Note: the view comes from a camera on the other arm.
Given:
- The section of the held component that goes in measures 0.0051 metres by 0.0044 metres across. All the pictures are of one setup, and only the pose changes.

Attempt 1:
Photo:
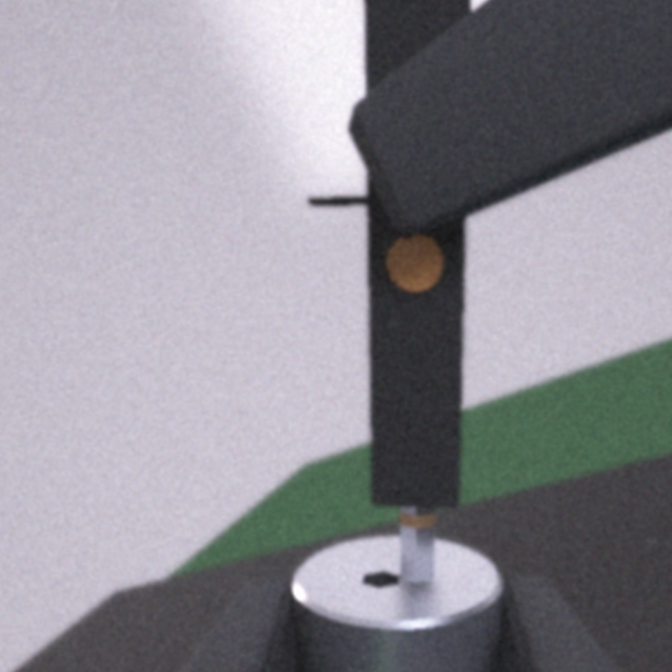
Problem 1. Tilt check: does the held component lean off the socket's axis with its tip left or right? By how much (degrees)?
0°
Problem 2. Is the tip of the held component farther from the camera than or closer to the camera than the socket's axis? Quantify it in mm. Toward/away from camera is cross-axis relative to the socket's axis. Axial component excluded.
0.1 mm closer
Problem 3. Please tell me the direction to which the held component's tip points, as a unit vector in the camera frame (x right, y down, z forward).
[0.01, 0.95, 0.32]

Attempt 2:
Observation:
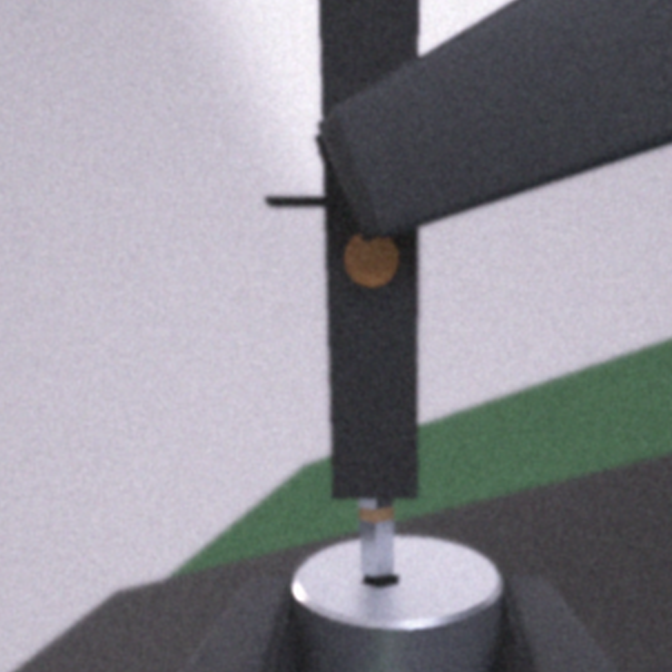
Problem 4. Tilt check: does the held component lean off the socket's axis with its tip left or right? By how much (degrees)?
0°
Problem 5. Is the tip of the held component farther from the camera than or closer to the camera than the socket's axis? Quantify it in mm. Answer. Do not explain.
1.3 mm farther
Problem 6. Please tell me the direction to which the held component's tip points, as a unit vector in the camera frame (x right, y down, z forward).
[0.01, 0.96, 0.28]

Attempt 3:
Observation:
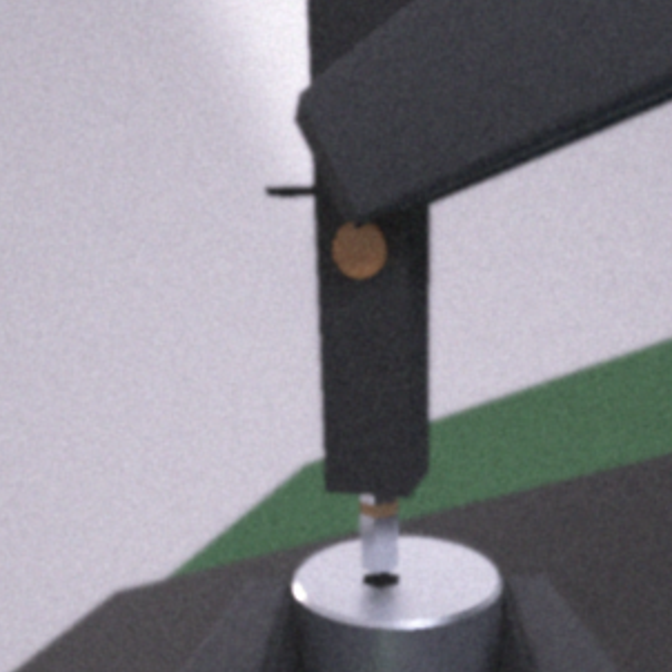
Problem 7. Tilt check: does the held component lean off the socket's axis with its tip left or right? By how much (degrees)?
0°
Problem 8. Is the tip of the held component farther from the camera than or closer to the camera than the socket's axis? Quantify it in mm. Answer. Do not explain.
0.1 mm farther
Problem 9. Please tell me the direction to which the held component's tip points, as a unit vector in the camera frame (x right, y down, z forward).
[0.01, 0.95, 0.31]

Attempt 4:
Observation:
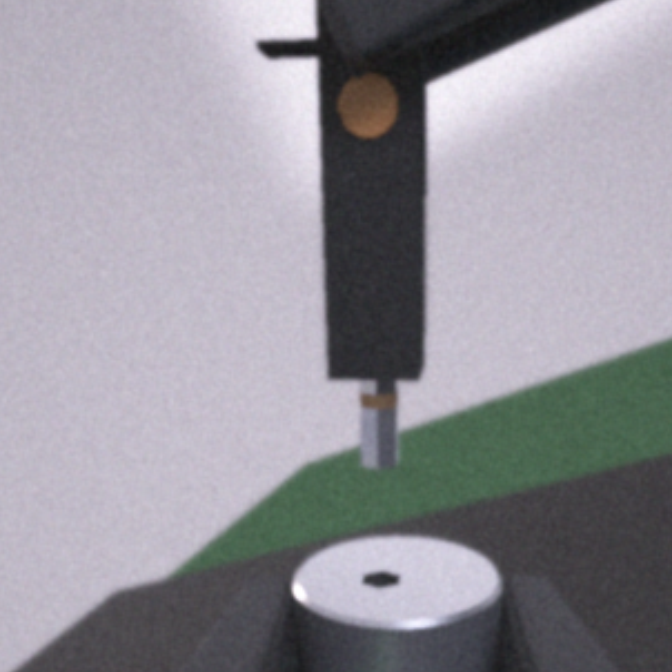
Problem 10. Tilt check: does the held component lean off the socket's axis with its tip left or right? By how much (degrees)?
0°
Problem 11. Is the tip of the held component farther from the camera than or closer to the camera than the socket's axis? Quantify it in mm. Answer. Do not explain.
0.0 mm
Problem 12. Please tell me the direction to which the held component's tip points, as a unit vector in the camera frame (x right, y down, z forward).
[0.01, 0.95, 0.32]

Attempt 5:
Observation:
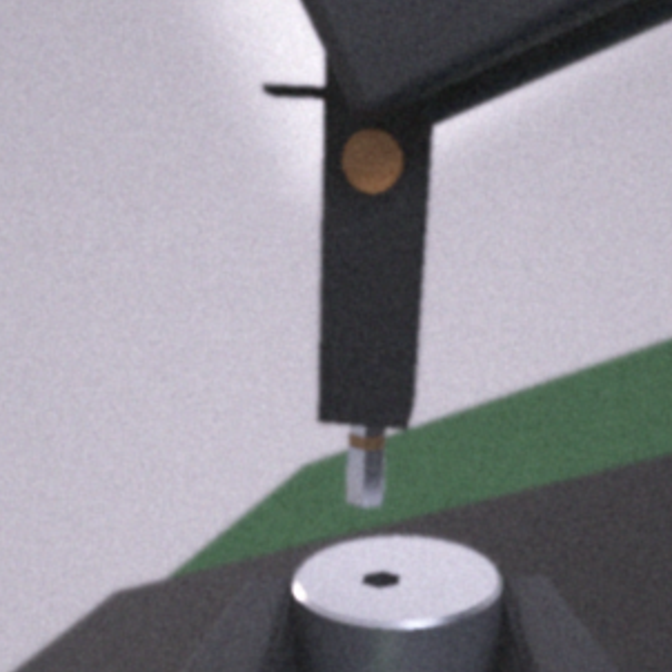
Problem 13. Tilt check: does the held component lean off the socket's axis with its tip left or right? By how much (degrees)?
3° left
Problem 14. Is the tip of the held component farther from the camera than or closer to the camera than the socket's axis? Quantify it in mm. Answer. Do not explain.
0.3 mm farther
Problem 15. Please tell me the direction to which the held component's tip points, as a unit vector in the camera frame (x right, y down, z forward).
[-0.05, 0.92, 0.38]

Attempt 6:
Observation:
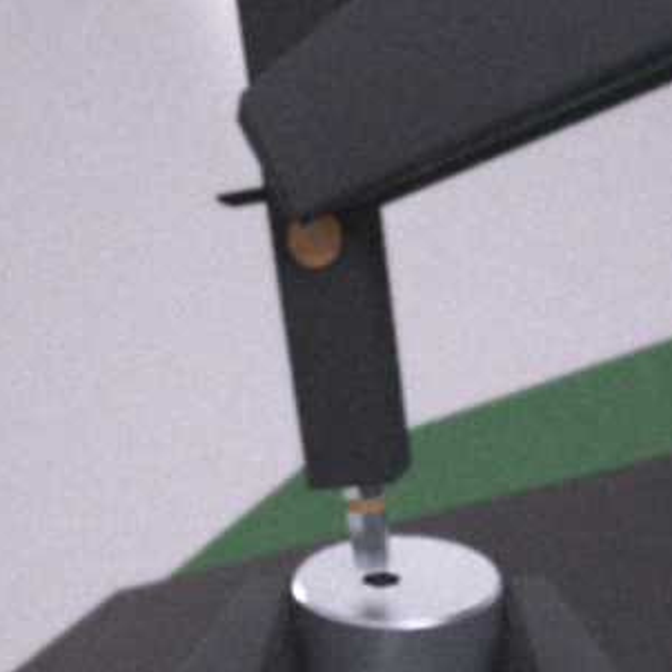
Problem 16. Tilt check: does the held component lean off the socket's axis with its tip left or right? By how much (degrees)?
7° right
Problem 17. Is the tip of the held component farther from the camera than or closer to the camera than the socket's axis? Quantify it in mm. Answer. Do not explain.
2.8 mm closer
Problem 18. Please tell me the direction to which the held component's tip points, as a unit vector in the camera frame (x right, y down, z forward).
[0.12, 0.97, 0.21]

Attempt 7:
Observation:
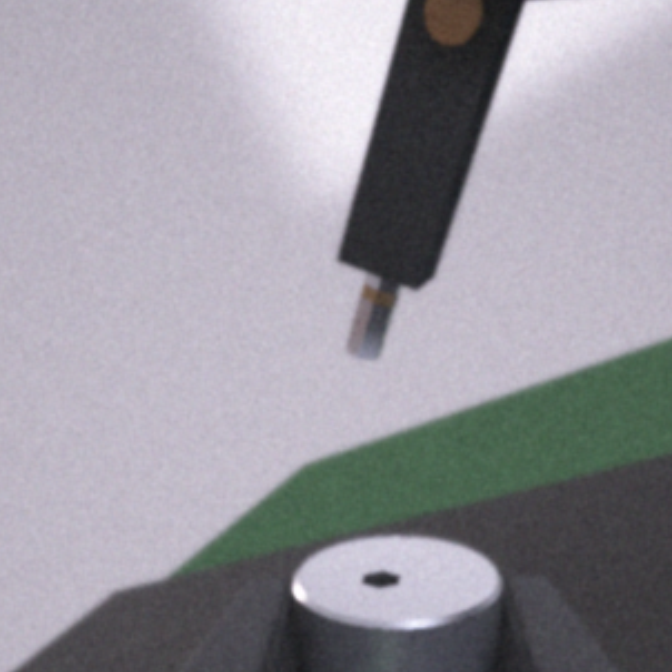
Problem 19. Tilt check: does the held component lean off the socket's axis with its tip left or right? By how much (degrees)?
17° left
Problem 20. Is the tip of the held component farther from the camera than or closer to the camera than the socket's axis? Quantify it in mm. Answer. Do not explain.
10.8 mm farther
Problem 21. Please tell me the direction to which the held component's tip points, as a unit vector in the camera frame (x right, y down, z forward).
[-0.29, 0.84, 0.46]

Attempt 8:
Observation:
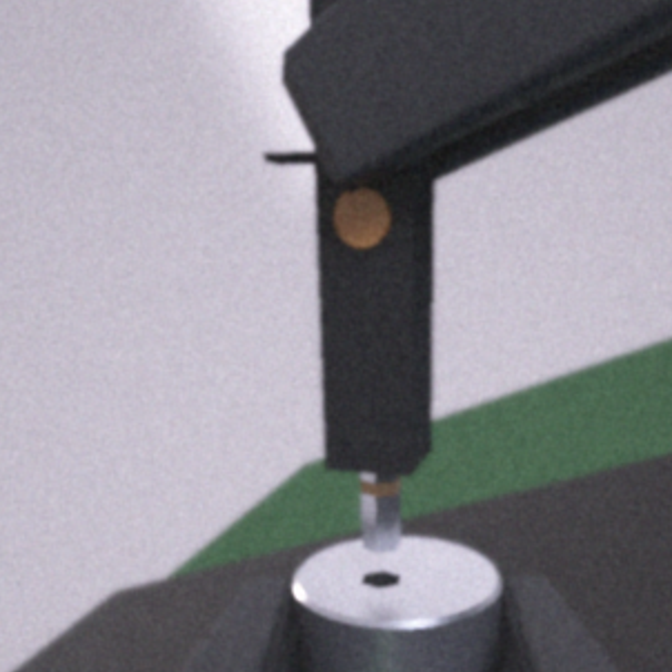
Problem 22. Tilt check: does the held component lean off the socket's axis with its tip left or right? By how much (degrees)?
0°
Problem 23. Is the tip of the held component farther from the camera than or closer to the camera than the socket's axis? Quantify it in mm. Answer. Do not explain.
1.1 mm closer
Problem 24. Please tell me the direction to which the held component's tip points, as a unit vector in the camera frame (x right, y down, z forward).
[0.01, 0.95, 0.32]
